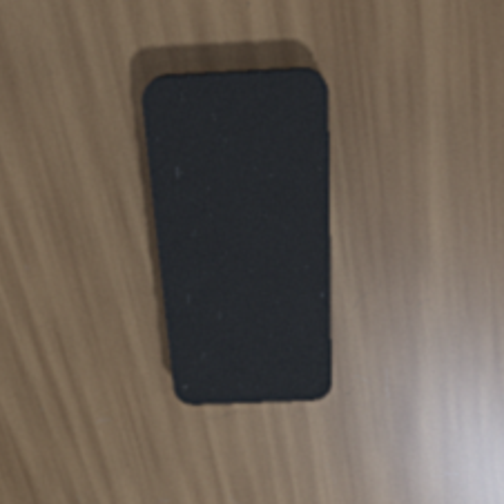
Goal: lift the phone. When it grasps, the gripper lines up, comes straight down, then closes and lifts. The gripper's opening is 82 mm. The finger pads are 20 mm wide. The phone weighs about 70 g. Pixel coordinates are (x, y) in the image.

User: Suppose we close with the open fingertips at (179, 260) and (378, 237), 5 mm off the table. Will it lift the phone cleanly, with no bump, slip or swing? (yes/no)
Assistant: no
